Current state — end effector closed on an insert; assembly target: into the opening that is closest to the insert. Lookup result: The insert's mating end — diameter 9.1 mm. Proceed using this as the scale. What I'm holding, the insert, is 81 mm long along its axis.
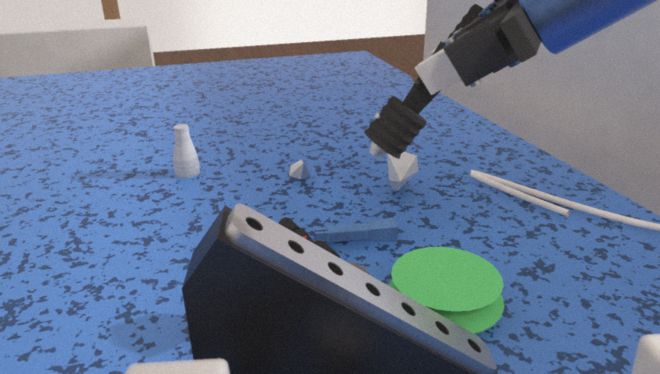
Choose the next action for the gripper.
Tilt the insert's rear end 3° toward the viewer, pivoting on its tip. Move the insert 3 mm to the left and 2 mm toward the viewer. Then guide it straight in.

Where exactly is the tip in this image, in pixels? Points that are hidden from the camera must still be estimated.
(374, 154)

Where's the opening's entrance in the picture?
(296, 246)

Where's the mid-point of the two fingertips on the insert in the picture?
(433, 70)

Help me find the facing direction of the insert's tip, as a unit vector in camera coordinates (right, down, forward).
[-0.59, 0.76, 0.27]

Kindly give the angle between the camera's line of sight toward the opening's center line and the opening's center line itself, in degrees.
64

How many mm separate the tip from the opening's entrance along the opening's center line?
64 mm

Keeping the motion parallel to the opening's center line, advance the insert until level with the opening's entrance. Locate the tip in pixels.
(300, 248)

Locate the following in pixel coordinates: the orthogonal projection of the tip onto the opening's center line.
(369, 151)
